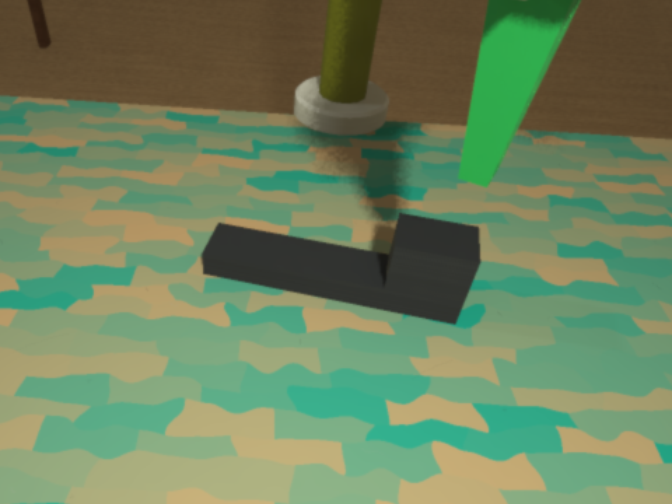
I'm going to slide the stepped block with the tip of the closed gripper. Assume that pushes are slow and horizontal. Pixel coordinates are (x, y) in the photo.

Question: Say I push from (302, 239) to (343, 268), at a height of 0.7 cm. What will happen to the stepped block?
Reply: It slides, and turns counterclockwise by about 15° (seen from above).
